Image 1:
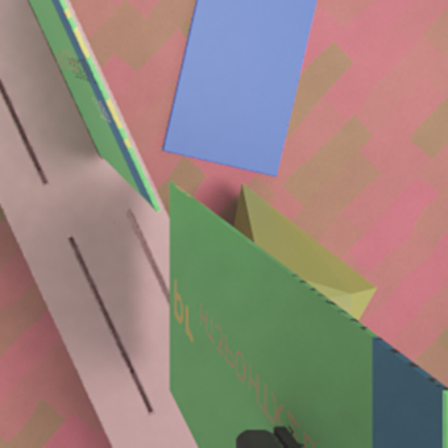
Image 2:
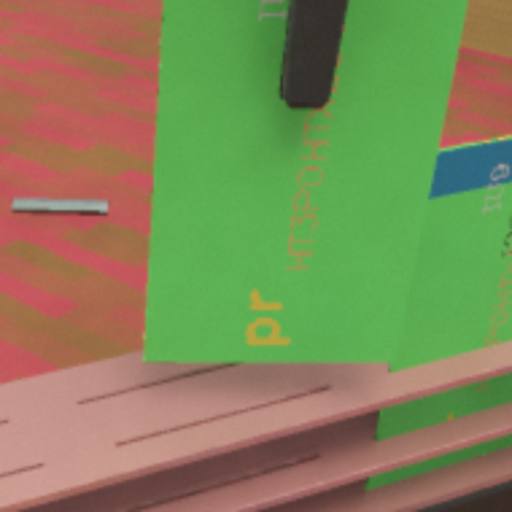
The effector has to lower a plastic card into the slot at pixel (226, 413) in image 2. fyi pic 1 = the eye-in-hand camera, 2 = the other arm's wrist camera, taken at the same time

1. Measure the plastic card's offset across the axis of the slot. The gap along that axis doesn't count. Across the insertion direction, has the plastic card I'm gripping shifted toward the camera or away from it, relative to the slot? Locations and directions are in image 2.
It has shifted away from the camera.

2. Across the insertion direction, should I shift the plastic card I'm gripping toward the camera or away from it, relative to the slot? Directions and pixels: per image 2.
I should shift it toward the camera.

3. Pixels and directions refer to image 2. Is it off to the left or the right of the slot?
right

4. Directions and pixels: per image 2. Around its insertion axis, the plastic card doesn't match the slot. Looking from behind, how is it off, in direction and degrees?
Clockwise by 25°

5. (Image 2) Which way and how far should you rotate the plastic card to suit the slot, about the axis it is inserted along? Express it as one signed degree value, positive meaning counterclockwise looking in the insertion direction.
+25°

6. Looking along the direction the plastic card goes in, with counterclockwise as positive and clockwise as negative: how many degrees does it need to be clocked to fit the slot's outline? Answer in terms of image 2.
25°
